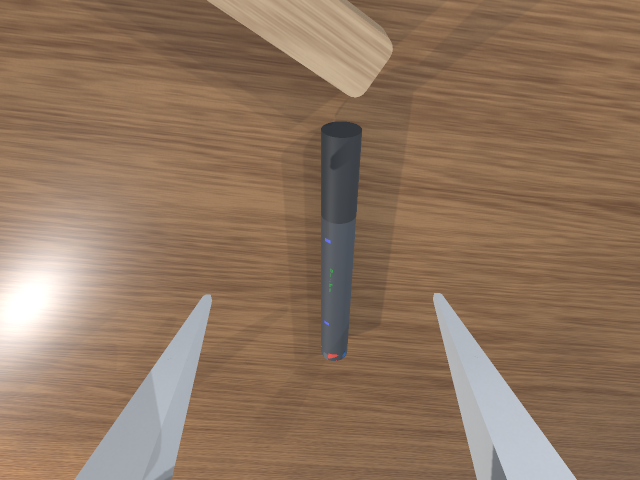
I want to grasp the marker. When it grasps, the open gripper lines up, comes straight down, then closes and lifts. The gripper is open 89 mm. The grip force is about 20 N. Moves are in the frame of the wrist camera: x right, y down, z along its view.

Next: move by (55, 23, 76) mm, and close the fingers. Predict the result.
A finger hits the marker on the way in.

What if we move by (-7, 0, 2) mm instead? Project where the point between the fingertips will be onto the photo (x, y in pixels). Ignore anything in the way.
(305, 295)

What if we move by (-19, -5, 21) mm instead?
(280, 279)

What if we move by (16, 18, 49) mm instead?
(352, 318)

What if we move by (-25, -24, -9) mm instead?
(255, 236)
